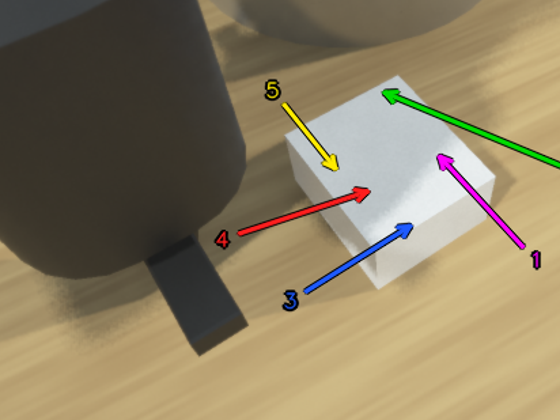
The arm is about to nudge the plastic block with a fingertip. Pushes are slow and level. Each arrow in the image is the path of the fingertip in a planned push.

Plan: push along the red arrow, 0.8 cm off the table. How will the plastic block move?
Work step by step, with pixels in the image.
The push goes from (239, 233) to (366, 191).
In the image, it goes mostly right.
The center of mass is at (388, 178). Projected to the push's height, it's at (388, 184).
The push's line passes through the center of mass.
Pushing right, through the center of mass, slides it with almost no turn.
Answer: It slides along with almost no turn.
